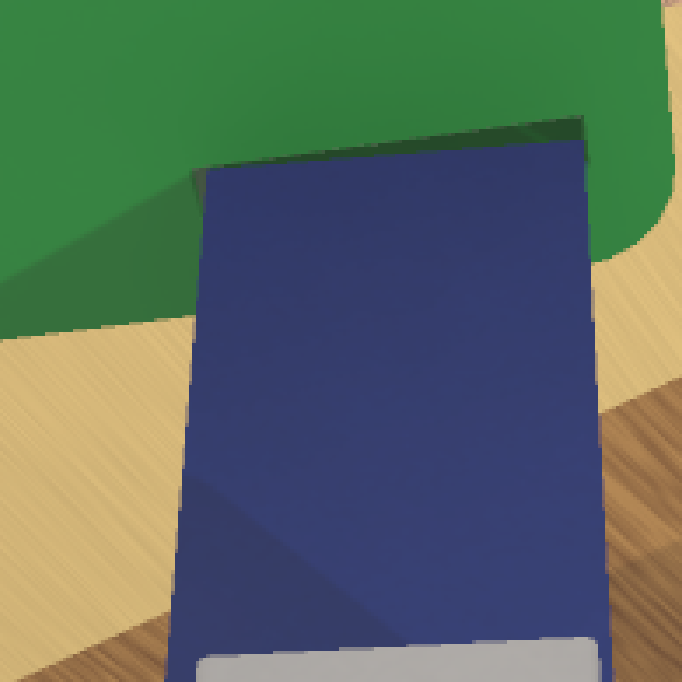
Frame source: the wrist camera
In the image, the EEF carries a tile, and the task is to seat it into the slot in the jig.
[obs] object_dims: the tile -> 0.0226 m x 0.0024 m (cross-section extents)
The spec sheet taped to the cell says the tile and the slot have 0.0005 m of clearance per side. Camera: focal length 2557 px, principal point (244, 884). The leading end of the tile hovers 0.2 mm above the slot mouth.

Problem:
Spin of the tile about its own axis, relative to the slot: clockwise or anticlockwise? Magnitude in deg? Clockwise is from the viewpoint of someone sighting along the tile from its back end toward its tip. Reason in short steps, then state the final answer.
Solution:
Across its tip, its midline runs from (210, 183) to (584, 153)
Matched to the slot, that would run from (212, 193) to (583, 143)
So it's rolled about 4° clockwise
Answer: clockwise, 4°
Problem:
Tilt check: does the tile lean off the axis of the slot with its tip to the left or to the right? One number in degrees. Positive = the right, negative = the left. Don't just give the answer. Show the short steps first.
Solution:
Tip at (395, 168)
30 mm back along its center line: (390, 526)
If it were straight, that would be at (387, 516)
The difference has a component of 3.3 px to the right
At about 18.82 px/mm, that's 3.3 / 18.82 = 0.2 mm
Its back end leans asin(0.2 / 30) = 0° that way
Answer: 0
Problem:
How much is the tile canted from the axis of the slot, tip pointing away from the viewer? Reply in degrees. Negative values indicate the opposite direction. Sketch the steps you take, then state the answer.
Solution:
Tip at (395, 168)
30 mm back along its center line: (390, 526)
If it were straight, that would be at (387, 516)
The difference has a component of 9.3 px away from the viewer
At about 13.68 px/mm, that's 9.3 / 13.68 = 0.7 mm
Its back end leans asin(0.7 / 30) = 1° that way, so its tip points toward the viewer
Answer: -1
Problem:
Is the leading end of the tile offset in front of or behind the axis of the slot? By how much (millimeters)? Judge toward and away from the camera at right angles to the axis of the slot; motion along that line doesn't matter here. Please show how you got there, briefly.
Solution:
Tip at (395, 168), slot at (388, 168)
Gap along the axis ≈ 0.2 mm
Pushed straight in, it lands at (395, 166)
Its miss has a component of 1.4 px toward the viewer
Scale that way ≈ 13.86 px/mm
Offset = 1.4 / 13.86 = 0.1 mm
Answer: in front, 0.1 mm
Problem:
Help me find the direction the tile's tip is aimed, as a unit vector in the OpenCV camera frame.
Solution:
[0.04, -0.80, 0.60]
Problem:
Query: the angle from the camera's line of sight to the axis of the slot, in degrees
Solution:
36°
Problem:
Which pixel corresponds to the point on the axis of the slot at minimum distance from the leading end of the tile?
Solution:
(388, 170)
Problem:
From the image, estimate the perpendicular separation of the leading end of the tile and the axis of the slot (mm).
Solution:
0.5 mm
